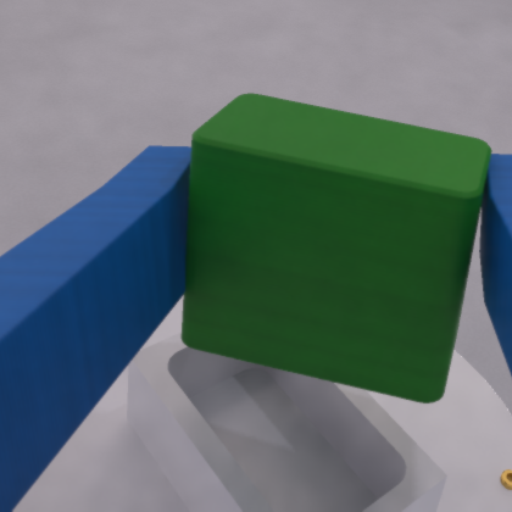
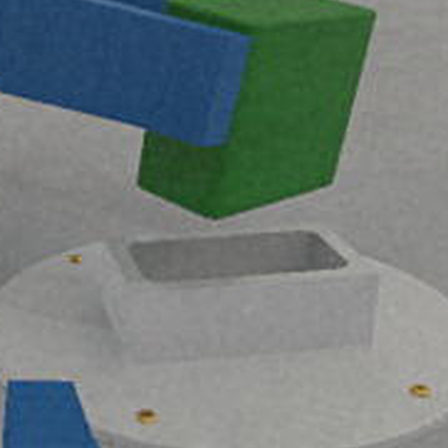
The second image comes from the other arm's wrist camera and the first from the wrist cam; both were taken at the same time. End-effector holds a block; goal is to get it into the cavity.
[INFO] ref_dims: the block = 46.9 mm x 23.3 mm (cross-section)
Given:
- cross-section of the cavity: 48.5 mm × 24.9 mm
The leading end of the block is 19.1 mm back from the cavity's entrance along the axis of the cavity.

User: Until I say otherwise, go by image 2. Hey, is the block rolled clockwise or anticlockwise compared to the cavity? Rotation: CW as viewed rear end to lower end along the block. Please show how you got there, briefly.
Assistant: Across its lower end, its midline runs from (199, 169) to (277, 202)
Matched to the cavity, that would run from (222, 167) to (253, 204)
So it's rolled about 35° anticlockwise
So: anticlockwise

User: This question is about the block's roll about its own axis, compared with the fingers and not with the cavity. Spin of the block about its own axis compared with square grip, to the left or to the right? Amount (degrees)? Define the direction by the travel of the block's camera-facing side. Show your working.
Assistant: Across its lower end, its midline runs from (199, 169) to (277, 202)
Square in the fingers, that would run from (195, 170) to (281, 200)
So it's rolled about 9° to the left
So: left, 9°

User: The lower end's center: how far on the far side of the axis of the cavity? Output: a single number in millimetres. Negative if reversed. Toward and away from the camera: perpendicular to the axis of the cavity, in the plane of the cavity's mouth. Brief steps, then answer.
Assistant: Image 2: lower end at (237, 185), cavity at (234, 255)
Image 1: lower end at (324, 336), cavity at (283, 413)
Let g be the gap along the axis, d the offset away from image 2's camera, and s the offset to the right in image 2
s ≈ -0.5 mm
In image 2 it looks 15.6 mm out along the axis: 0.93 g + 0.38 d = 15.6
In image 1 it looks 5.2 mm across the axis (right is positive): -0.92 d - 0.39 s = 5.2
Solving: g = 19.0 mm, d = -5.4 mm
So: -5.4

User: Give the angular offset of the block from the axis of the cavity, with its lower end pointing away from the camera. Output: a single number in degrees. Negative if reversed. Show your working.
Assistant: If it were straight, the block would be seen about 72° from end-on
It's seen about 71° from end-on
Its rear end leans 72 - 71 = 1° nearer to the camera, so its lower end points further from the camera
So: 1

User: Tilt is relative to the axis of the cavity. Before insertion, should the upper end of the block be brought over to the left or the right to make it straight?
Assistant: left

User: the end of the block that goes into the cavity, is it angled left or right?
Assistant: left
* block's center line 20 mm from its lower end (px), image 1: (336, 241)
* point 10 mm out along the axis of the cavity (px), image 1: (289, 376)
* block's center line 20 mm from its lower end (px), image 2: (256, 98)
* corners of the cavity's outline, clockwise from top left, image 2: (123, 243), (312, 229), (355, 267), (147, 284)
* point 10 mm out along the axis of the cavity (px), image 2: (237, 215)
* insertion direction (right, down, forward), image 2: [0.02, 0.91, 0.41]
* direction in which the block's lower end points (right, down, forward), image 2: [-0.11, 0.89, 0.45]
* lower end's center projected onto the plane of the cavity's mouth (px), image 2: (232, 263)
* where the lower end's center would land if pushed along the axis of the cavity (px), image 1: (311, 409)

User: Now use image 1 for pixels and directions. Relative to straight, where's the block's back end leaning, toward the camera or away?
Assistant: It's leaning away from the camera.
